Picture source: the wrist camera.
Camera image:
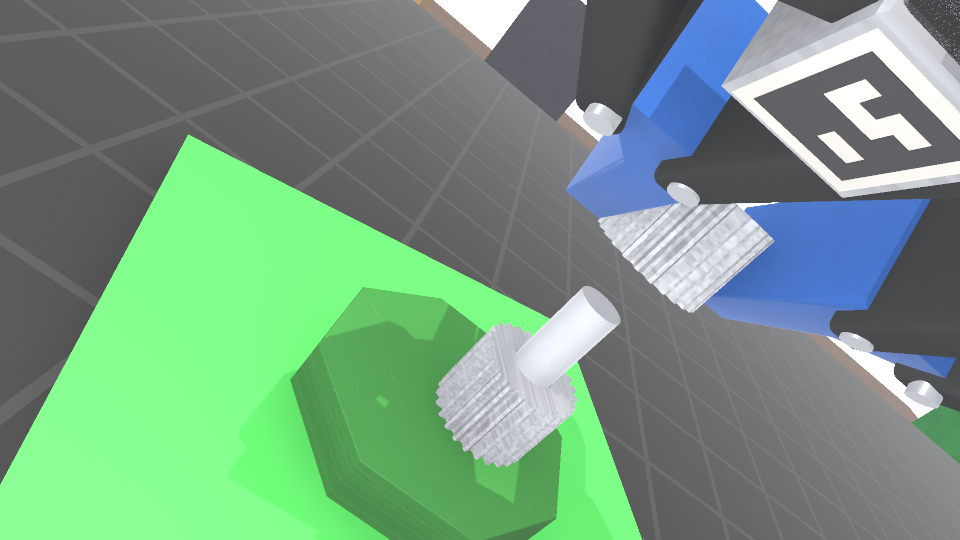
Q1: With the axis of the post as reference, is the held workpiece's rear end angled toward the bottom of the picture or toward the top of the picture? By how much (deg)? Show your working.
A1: Leading end at [645, 264]
10 mm back along its center line: [684, 227]
If it were straight, that would be at [683, 228]
The difference has a component of 0.3 px toward the top of the picture
At about 5.36 px/mm, that's 0.3 / 5.36 = 0.1 mm
Its rear end leans asin(0.1 / 10) = 1° that way, so its leading end points toward the bottom of the picture
Answer: Up, 1 degree
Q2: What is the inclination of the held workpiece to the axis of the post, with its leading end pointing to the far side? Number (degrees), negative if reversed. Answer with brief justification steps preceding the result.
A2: Leading end at [645, 264]
10 mm back along its center line: [684, 227]
If it were straight, that would be at [683, 228]
The difference has a component of 0.9 px to the far side
At about 0.89 px/mm, that's 0.9 / 0.89 = 1.0 mm
Its rear end leans asin(1.0 / 10) = 6° that way, so its leading end points to the near side
Answer: -6
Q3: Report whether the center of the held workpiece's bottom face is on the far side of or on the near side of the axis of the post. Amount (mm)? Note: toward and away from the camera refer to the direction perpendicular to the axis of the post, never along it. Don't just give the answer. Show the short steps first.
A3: Leading end at [645, 264], post at [601, 304]
Gap along the axis ≈ 12.3 mm
Pushed straight on, it lands at [601, 304]
Its miss has a component of 0.0 px to the near side
Scale that way ≈ 1.64 px/mm
Offset = 0.0 / 1.64 = 0.0 mm
Answer: 0.0 mm
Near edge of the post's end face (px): [595, 310]
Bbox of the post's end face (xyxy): [582, 285, 620, 324]
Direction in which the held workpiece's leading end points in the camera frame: [-0.65, 0.69, 0.33]
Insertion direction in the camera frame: [-0.61, 0.67, 0.42]
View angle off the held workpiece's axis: 82 degrees
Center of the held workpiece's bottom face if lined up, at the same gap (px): [645, 264]
